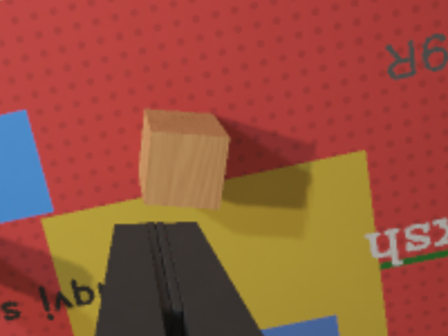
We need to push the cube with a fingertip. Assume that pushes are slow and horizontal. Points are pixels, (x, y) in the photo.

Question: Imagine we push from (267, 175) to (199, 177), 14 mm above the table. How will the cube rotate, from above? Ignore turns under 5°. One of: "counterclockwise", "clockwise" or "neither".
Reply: clockwise
